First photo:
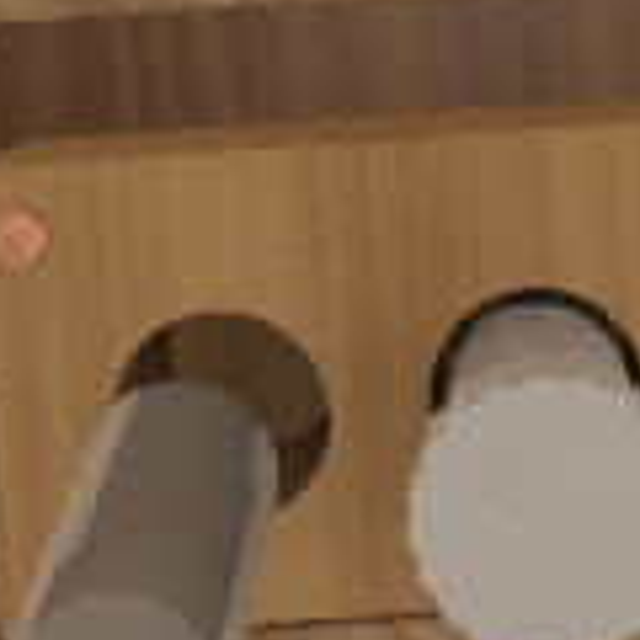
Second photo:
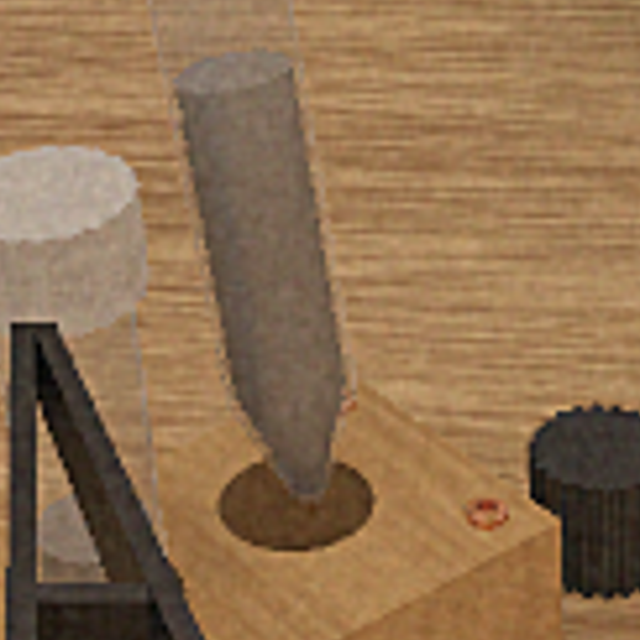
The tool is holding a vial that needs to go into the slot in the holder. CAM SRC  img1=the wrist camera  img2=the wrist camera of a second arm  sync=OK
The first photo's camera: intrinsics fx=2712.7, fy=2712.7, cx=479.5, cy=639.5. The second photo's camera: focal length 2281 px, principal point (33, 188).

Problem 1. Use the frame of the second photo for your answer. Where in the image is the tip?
(309, 494)
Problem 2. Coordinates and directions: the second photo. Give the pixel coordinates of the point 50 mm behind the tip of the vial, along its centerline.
(233, 75)
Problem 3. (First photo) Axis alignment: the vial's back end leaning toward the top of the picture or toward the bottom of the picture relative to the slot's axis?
Down
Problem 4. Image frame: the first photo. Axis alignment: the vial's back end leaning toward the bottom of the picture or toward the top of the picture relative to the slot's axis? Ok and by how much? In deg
Down, 10°
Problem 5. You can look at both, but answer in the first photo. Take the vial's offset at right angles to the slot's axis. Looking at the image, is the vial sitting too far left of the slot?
Yes
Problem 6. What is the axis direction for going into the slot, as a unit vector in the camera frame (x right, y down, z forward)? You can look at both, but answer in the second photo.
[0.13, 0.86, 0.50]
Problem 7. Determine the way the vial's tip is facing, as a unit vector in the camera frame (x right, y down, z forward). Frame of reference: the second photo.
[0.20, 0.92, 0.35]
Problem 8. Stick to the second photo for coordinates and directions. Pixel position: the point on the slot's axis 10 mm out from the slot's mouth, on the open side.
(289, 429)
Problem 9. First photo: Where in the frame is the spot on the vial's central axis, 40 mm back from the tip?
(138, 616)
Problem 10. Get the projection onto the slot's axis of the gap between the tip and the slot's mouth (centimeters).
0.05 cm
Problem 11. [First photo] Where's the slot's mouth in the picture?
(221, 419)
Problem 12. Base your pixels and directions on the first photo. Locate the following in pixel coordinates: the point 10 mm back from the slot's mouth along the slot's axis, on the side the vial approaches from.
(209, 439)
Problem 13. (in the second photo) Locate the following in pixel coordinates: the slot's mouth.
(295, 501)
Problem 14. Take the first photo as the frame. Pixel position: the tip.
(200, 415)
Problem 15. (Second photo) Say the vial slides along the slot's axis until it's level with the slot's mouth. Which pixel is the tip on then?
(309, 497)
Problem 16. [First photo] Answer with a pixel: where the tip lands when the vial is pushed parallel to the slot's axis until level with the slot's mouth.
(201, 414)
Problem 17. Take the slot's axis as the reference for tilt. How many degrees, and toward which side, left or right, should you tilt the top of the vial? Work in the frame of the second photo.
5 degrees, right
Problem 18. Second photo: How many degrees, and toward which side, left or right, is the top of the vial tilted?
5 degrees, left
